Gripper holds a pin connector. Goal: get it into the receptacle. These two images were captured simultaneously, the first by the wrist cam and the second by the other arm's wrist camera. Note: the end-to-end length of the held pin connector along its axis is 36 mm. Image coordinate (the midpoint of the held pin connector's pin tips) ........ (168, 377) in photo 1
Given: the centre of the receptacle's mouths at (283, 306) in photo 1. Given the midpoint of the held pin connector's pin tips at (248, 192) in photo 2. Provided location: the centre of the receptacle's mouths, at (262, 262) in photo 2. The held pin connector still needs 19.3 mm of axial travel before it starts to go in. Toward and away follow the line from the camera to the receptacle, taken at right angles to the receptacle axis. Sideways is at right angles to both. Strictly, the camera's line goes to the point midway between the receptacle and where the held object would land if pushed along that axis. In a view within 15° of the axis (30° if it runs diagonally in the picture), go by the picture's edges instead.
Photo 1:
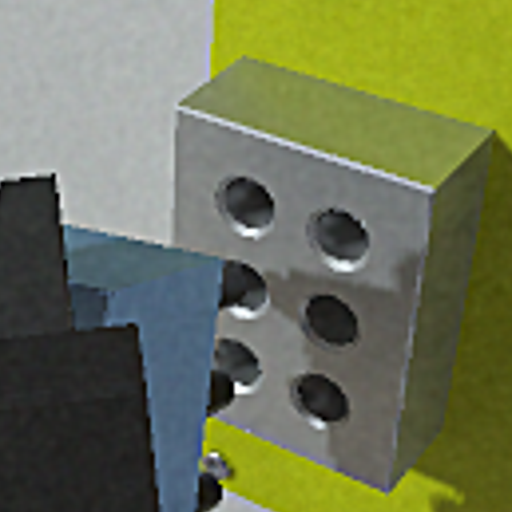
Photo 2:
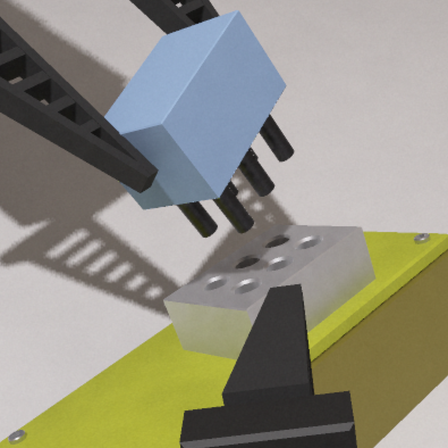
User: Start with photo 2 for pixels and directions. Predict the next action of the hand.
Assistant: Tilt the pin connector's back end 16° to the right and 13° further from the camera, pivoting on its leading end. Twist it 8° clockwise, as seen from its back end. Shift the pin connector 2 mm to the left and 3 mm further from the camera. Then slide it straight in.
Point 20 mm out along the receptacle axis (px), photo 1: (193, 392)
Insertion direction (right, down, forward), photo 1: [0.62, -0.48, 0.63]
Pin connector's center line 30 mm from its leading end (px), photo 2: (176, 96)
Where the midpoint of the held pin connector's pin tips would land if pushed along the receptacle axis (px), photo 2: (271, 263)
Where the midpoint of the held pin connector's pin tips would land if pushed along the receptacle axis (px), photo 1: (256, 295)
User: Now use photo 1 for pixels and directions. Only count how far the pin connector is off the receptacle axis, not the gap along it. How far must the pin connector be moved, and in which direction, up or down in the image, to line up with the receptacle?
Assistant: 3 mm down
